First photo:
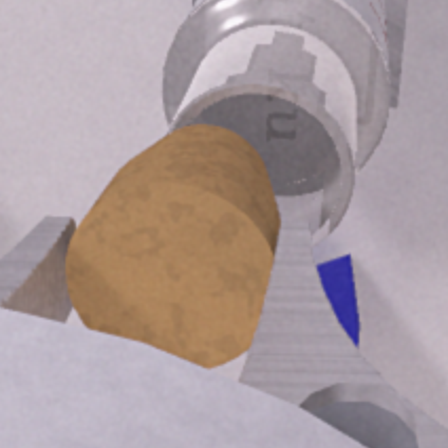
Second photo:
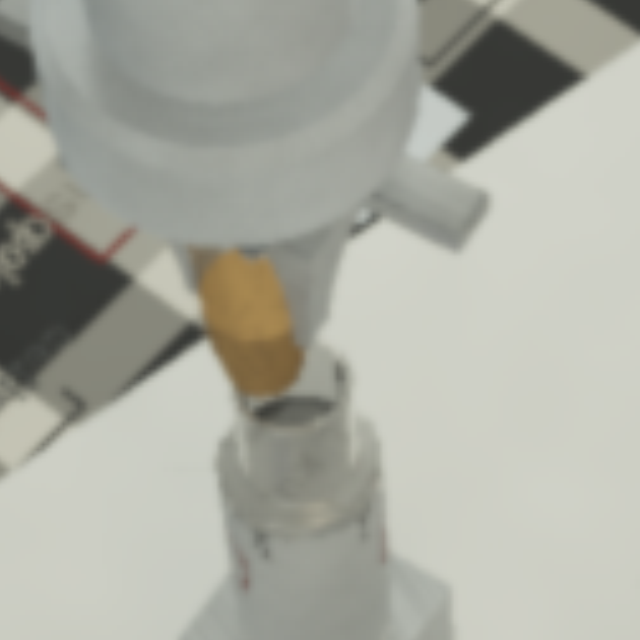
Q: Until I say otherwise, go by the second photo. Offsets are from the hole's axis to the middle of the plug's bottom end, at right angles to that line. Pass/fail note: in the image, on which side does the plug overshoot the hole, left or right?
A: Left

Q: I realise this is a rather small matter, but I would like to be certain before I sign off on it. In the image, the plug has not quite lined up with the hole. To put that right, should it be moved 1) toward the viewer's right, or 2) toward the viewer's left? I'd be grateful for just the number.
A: 1

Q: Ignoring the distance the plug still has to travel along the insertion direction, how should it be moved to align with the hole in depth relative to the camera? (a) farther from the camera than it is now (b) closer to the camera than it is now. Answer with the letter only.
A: b
